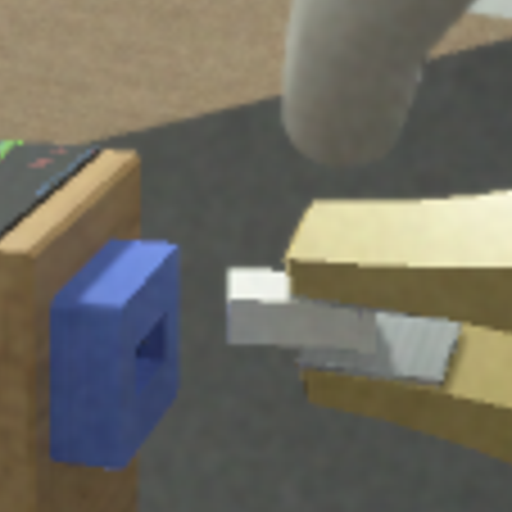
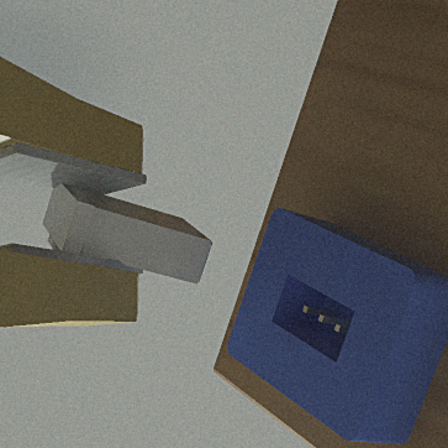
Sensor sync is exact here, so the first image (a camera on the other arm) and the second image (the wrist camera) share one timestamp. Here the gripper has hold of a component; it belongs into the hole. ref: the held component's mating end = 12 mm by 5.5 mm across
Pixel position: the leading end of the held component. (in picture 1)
x=227, y=305
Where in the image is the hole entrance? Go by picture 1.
x=151, y=353
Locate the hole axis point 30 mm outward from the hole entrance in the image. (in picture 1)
x=421, y=381
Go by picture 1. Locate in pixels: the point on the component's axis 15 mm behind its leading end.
x=354, y=310
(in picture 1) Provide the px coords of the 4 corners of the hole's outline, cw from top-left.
x=165, y=312, x=164, y=360, x=136, y=396, x=137, y=346
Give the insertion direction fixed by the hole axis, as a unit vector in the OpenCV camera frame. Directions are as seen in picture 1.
[-0.94, -0.08, 0.34]
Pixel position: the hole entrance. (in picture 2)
x=311, y=316
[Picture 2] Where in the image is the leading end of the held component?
x=191, y=250
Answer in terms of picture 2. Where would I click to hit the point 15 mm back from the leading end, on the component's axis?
x=76, y=218
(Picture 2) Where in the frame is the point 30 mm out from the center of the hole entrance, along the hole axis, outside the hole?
x=66, y=272
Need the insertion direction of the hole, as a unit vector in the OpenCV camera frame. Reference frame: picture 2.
[0.76, 0.12, 0.64]
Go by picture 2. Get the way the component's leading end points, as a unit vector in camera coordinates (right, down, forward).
[0.86, 0.21, 0.46]
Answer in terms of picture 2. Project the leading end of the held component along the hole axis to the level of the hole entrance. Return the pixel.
x=216, y=255
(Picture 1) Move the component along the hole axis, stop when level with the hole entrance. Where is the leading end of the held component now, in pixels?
x=195, y=302
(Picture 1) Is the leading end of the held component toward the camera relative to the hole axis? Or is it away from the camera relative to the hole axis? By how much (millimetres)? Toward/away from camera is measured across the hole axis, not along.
away, 20 mm
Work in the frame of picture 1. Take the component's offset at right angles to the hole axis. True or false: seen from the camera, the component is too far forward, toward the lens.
False
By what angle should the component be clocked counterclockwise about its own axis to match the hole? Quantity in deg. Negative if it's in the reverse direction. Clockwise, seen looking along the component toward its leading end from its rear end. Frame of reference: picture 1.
+1
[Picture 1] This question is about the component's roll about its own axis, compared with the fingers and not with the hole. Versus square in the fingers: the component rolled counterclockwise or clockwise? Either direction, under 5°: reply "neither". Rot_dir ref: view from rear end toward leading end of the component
clockwise
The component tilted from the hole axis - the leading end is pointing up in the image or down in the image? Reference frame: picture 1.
down
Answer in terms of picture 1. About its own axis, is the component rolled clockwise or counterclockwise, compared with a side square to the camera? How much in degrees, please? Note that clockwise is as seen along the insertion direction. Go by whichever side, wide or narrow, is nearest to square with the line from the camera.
counterclockwise, 18°
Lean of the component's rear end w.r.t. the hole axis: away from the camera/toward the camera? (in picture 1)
away
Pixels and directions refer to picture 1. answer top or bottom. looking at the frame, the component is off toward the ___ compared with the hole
top
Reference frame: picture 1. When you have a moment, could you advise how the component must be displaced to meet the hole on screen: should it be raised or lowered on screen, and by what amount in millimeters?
Lowered, 6 mm
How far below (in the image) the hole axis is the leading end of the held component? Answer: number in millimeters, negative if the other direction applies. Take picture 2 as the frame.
-5
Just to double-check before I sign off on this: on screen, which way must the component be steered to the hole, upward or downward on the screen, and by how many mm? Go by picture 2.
Downward, 5 mm
